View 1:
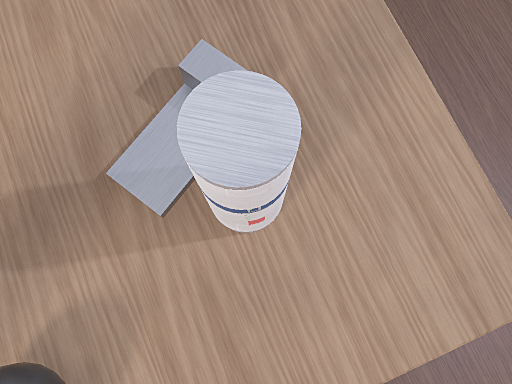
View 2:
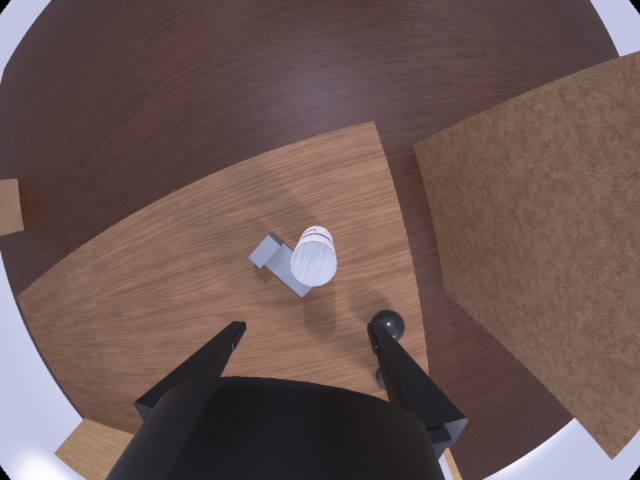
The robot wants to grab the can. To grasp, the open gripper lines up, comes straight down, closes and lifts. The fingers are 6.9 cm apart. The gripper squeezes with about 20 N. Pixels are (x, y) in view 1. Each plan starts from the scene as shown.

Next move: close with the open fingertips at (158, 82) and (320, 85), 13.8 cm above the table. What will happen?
The fingers miss it, and close on air.

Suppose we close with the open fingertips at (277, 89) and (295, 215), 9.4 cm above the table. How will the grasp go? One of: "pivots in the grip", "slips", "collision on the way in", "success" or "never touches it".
slips

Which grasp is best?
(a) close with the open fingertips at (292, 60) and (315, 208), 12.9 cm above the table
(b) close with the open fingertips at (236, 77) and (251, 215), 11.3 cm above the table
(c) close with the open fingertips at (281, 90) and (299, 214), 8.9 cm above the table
(b)

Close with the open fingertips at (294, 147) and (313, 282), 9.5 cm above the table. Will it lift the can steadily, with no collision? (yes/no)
no

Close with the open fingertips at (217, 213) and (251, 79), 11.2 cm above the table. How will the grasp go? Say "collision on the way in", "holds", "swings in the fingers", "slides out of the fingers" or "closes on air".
holds

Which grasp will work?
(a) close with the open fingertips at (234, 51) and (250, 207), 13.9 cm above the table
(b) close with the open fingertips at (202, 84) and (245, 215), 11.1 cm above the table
(b)

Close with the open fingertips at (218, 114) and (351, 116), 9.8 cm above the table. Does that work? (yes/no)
no

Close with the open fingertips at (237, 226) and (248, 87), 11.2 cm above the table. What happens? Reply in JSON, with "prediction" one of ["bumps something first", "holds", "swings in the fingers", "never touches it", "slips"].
{"prediction": "holds"}

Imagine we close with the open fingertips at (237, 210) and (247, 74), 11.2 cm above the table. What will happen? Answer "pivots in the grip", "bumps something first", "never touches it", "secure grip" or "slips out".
secure grip

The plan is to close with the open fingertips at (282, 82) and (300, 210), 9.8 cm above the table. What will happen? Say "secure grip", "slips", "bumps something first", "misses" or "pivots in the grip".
slips

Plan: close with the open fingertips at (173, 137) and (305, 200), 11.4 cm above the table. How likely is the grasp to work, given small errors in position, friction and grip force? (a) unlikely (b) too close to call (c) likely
b
